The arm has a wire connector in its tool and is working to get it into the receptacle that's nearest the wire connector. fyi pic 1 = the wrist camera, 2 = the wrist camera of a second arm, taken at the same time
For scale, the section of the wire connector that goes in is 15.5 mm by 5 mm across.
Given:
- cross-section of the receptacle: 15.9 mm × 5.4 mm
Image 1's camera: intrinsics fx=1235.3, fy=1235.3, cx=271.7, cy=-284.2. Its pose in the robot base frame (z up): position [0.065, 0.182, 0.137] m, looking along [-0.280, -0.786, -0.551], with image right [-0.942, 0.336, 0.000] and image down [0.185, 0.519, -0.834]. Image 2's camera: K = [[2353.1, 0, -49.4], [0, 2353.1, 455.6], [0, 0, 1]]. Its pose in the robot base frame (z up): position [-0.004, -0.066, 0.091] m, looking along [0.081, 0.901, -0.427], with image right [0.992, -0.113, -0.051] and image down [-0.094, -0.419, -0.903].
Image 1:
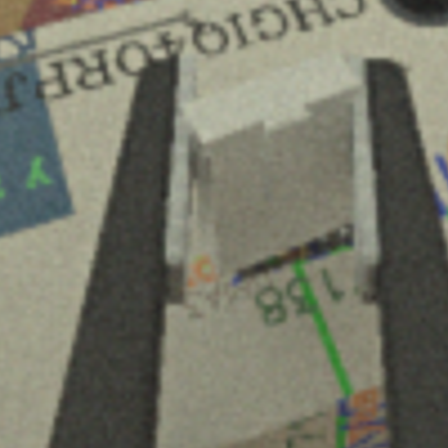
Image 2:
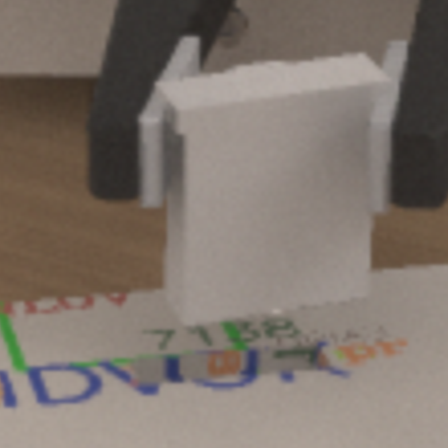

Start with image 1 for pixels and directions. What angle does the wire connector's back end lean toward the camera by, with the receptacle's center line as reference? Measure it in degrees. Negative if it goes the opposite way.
-7.1
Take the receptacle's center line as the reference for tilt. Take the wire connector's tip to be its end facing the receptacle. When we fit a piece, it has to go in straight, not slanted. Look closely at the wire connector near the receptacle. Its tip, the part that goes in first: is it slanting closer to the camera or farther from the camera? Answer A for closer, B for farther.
A
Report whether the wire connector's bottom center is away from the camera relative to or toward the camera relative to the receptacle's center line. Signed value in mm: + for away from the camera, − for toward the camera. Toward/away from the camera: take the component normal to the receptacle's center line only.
-2.8
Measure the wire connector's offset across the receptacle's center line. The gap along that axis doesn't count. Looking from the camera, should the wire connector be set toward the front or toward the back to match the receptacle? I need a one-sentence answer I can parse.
It should be set toward the back.
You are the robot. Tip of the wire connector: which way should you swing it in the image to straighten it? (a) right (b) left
b
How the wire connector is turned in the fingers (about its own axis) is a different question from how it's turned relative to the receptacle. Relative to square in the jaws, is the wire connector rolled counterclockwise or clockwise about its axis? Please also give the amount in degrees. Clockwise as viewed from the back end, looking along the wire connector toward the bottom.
counterclockwise, 25.6°
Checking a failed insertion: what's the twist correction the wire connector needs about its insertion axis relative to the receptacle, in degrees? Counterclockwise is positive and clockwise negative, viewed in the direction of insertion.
-6.1°
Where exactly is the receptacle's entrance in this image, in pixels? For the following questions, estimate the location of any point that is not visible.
(302, 236)
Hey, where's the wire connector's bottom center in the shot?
(277, 233)
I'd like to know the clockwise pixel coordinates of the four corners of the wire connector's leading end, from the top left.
(200, 244), (331, 190), (353, 223), (219, 280)
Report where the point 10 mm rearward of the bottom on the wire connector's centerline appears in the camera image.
(274, 163)
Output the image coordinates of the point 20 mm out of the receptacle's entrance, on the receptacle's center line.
(304, 116)
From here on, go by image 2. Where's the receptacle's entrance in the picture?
(229, 363)
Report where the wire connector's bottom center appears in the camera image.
(266, 300)
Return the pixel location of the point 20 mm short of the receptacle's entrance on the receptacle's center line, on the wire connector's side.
(229, 127)
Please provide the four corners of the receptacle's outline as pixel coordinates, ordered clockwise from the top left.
(127, 360), (316, 342), (333, 367), (139, 385)
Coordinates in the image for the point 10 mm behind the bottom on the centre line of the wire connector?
(269, 189)
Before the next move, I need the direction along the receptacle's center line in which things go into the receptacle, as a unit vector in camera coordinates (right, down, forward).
[0.05, 0.90, 0.43]
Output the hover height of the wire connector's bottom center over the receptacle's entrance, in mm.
4.6 mm
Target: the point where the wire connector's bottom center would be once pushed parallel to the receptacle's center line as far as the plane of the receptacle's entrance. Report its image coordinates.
(266, 352)
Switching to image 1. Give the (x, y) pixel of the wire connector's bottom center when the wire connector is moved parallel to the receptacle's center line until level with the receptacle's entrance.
(277, 259)
